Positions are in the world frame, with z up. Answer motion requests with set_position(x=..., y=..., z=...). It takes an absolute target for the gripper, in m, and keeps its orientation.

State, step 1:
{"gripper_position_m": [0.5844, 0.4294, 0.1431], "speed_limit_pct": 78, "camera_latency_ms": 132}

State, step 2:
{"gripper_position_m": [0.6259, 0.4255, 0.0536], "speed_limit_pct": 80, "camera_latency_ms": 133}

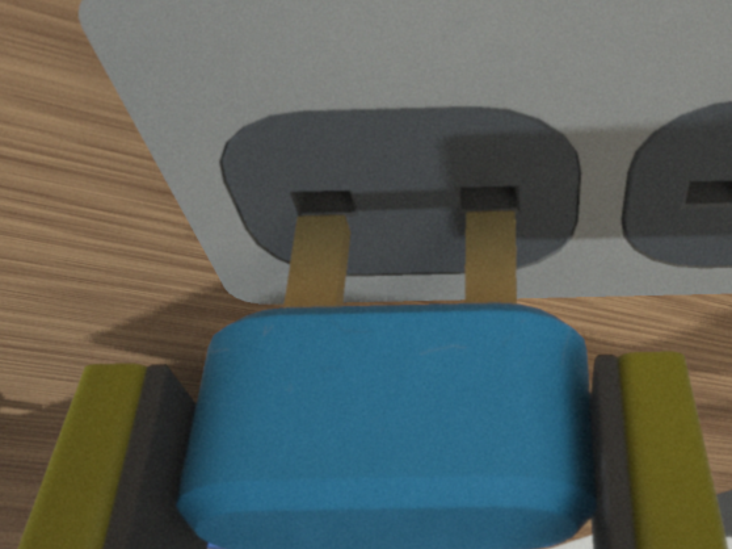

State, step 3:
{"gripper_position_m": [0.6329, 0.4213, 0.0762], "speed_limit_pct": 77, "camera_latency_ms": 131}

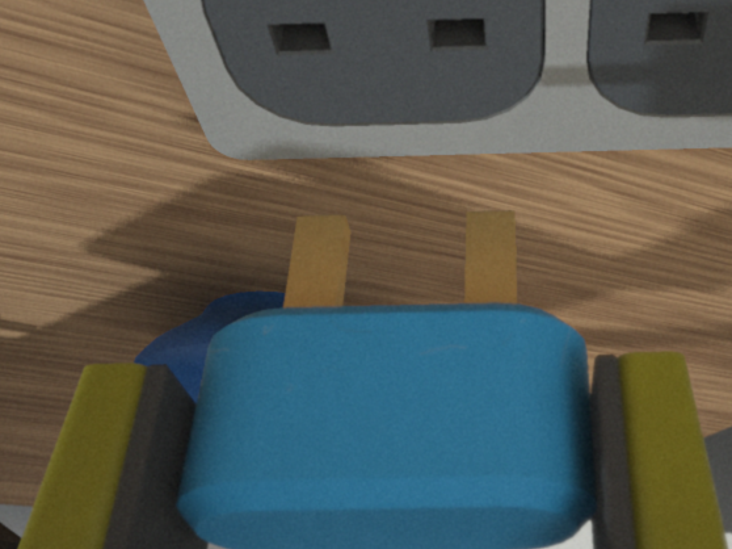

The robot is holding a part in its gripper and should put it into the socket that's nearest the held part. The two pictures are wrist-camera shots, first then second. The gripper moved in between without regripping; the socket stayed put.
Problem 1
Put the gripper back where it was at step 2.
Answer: set_position(x=0.6259, y=0.4255, z=0.0536)
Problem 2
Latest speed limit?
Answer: 77%
